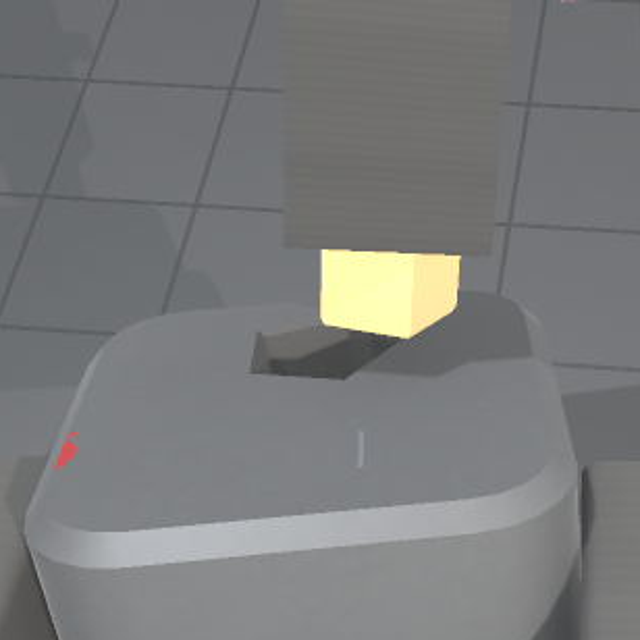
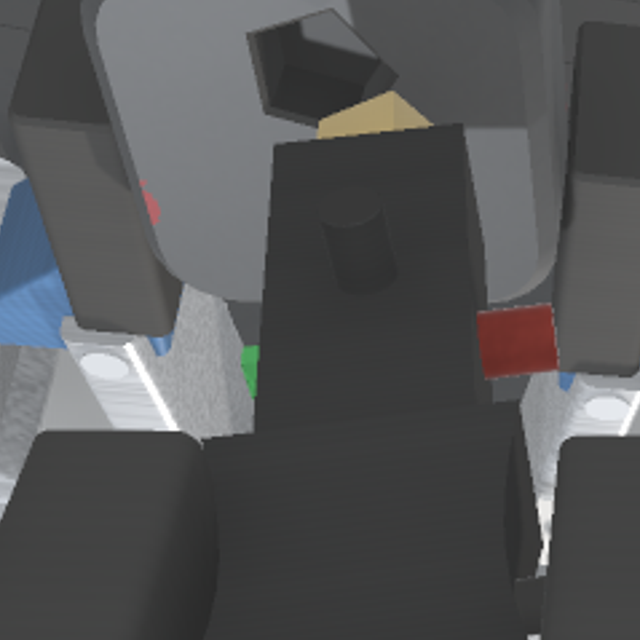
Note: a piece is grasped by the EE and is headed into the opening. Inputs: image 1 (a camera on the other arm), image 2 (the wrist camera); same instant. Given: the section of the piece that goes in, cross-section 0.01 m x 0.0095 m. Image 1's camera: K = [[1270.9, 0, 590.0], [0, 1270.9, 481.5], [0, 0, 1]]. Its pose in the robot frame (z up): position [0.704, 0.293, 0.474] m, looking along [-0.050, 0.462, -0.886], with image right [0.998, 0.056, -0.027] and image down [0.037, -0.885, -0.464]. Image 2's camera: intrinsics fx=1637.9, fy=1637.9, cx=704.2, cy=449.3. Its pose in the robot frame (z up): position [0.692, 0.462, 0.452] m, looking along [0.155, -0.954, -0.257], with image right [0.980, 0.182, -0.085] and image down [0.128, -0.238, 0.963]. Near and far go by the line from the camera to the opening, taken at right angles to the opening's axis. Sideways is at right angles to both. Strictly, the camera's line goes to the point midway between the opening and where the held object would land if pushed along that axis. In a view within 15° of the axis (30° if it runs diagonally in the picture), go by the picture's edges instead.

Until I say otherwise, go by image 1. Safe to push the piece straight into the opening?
No. Tilt the piece's tail end 8° left, pivoting on its tip. Twist it 3° clockwise, as seen from its tail end. Move the piece 5 mm left and 4 mm away from the camera. Then push it straight in.
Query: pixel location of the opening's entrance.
(320, 345)
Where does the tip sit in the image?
(382, 308)
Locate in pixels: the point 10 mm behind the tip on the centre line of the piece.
(387, 171)
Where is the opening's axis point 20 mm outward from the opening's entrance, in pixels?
(278, 74)
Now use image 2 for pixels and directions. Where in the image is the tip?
(383, 145)
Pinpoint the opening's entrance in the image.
(319, 75)
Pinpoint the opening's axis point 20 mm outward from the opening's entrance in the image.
(267, 239)
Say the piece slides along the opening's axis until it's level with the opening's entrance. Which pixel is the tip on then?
(391, 114)
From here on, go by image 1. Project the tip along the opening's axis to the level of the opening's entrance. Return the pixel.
(388, 361)
